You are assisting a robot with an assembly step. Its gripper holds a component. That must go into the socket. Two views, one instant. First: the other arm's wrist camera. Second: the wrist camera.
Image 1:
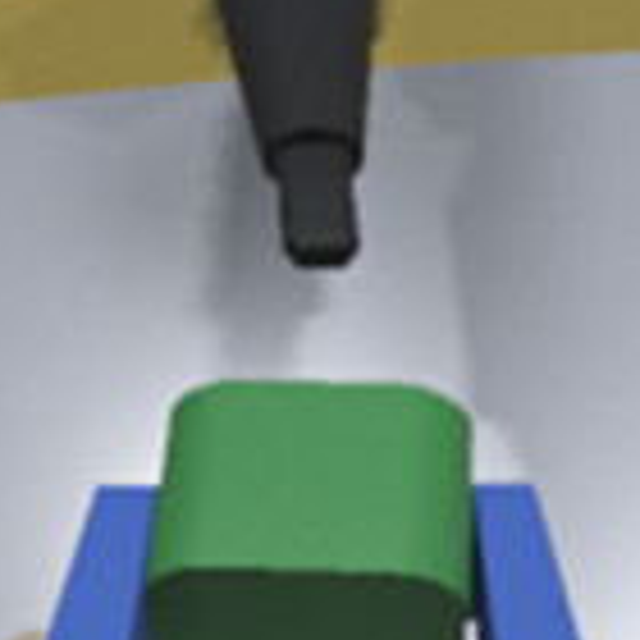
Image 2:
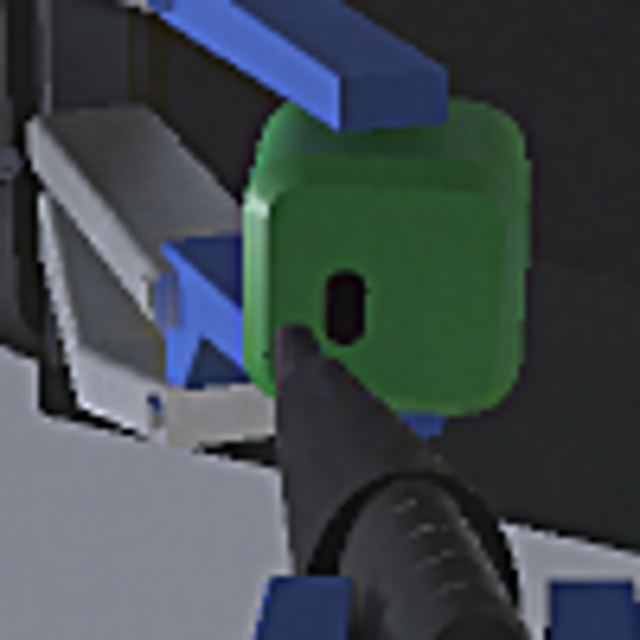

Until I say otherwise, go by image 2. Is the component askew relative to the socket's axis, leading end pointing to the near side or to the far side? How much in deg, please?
Far side, 9°
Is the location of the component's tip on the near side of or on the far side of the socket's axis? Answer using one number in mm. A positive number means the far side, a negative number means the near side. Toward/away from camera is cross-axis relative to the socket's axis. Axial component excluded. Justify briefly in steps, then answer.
Image 2: leading end at [292, 357], socket at [344, 307]
Image 1: leading end at [322, 257], socket at [340, 437]
Let g be the gap along the axis, d the offset away from image 2's camera, and s the offset to the right in image 2
s ≈ -3.9 mm
In image 2 it looks 4.9 mm out along the axis: 0.38 g + 0.93 d + 0.02 s = 4.9
In image 1 it looks 16.4 mm out along the axis: 0.78 g + 0.13 d - 0.62 s = 16.4
Solving: g = 18.3 mm, d = -2.1 mm
=> -2.1
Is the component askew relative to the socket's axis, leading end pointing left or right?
Left
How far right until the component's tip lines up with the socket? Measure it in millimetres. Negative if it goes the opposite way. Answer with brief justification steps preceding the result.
Leading end at [292, 357], socket at [344, 307]
Gap along the axis ≈ 18.4 mm
Pushed straight in, it lands at [306, 280]
Its miss has a component of 42.1 px left
Scale that way ≈ 10.7 px/mm
Offset = 42.1 / 10.7 = 3.9 mm
=> 3.9
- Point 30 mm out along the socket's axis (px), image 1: [358, 200]
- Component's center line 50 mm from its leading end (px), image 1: [298, 17]
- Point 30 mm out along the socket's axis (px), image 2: [326, 443]
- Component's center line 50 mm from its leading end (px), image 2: [383, 558]
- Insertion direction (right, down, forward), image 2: [0.01, -0.49, 0.87]
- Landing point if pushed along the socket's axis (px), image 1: [308, 409]
